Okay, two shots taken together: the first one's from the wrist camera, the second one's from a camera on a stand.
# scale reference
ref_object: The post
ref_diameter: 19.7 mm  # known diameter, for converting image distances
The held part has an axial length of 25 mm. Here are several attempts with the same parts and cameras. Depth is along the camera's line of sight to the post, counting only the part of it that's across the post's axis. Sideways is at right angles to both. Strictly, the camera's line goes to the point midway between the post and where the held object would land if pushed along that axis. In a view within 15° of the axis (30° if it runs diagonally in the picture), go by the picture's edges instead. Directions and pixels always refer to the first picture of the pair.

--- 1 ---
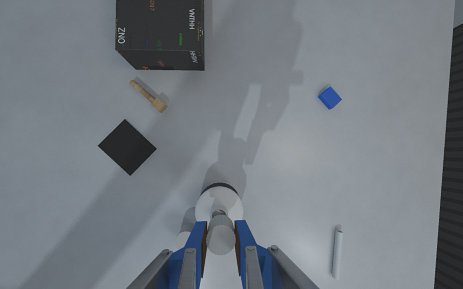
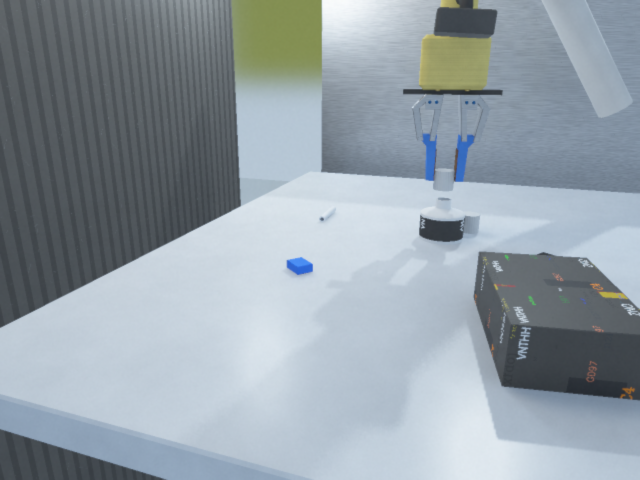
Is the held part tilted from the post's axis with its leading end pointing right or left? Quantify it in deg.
0°
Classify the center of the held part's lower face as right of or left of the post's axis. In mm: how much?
right, 1.9 mm
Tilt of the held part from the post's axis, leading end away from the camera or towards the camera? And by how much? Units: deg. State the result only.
0°
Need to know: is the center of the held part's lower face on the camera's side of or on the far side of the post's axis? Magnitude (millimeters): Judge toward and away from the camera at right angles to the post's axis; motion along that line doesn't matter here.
far side, 6.0 mm
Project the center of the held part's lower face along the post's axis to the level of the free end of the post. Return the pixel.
(220, 222)
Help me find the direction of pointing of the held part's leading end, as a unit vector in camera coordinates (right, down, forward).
[-0.06, 0.05, 1.00]
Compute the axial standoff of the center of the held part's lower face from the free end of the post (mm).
11.6 mm

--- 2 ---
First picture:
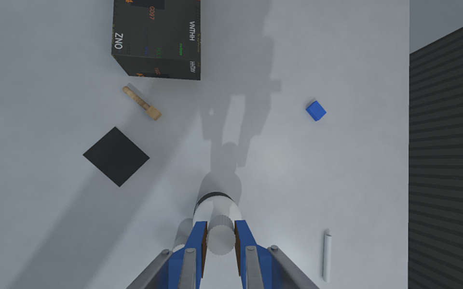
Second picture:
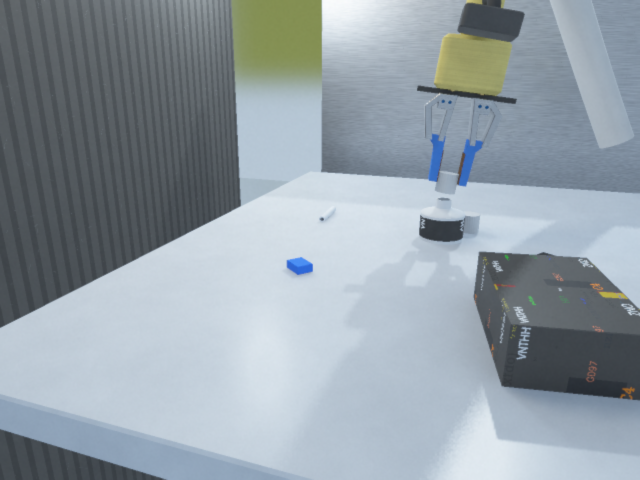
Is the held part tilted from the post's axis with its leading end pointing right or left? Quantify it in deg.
right, 8°
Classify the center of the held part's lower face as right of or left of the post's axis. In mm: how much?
right, 1.0 mm
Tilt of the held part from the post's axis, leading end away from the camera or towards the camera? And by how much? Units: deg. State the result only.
towards, 1°
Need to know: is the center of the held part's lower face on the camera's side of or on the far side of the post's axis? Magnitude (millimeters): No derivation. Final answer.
camera's side, 2.8 mm
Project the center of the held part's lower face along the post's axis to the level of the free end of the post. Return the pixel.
(219, 224)
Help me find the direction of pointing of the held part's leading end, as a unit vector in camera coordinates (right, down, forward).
[-0.06, 0.05, 1.00]
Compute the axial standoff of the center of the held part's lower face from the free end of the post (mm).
9.9 mm

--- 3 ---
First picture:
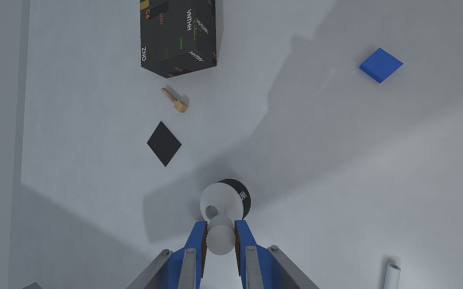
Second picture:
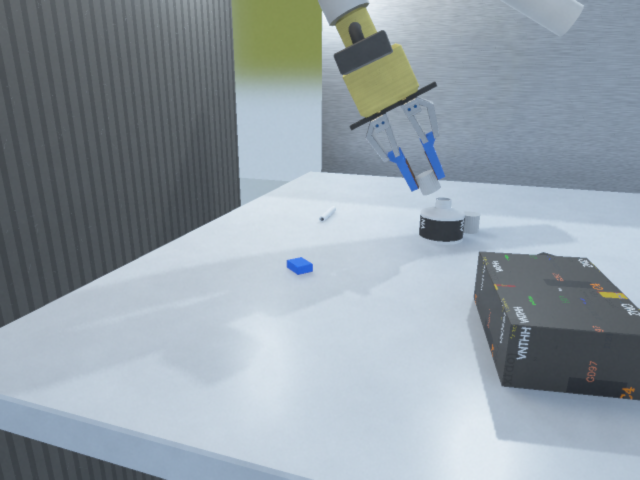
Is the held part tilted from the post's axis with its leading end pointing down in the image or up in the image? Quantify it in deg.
up, 16°
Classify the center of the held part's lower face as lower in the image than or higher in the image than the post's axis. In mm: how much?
lower, 17.1 mm
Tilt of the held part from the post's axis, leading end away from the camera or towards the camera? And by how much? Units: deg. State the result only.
away, 24°
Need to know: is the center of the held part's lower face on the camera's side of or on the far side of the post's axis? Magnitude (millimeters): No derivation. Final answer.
camera's side, 5.6 mm
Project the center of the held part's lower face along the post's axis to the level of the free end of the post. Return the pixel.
(224, 224)
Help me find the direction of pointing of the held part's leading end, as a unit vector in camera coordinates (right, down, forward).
[-0.06, 0.05, 1.00]
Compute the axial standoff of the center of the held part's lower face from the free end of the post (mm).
8.2 mm

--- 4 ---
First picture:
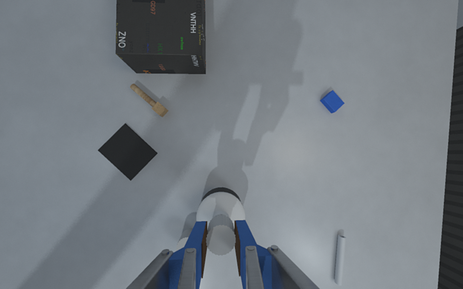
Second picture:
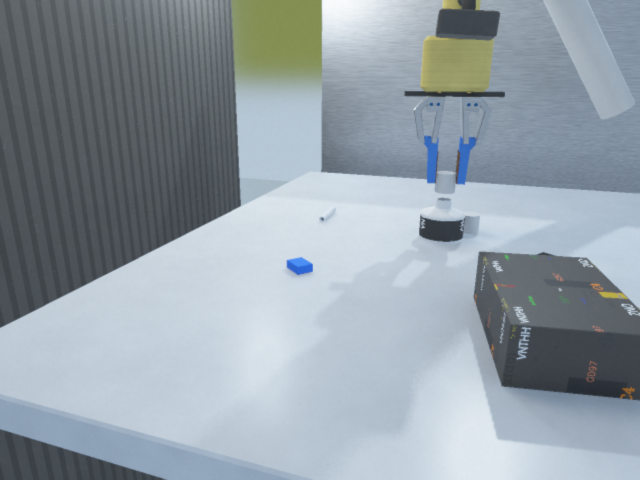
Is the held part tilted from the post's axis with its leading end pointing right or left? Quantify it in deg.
0°
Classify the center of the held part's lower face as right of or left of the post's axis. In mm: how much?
0.0 mm
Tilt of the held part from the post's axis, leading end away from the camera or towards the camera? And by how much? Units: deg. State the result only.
0°
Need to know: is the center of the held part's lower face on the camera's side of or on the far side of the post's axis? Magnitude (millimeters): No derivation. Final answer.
0.0 mm
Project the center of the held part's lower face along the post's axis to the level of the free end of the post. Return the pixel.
(220, 223)
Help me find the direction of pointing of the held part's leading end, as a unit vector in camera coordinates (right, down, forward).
[-0.06, 0.05, 1.00]
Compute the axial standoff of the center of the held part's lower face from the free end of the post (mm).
9.5 mm
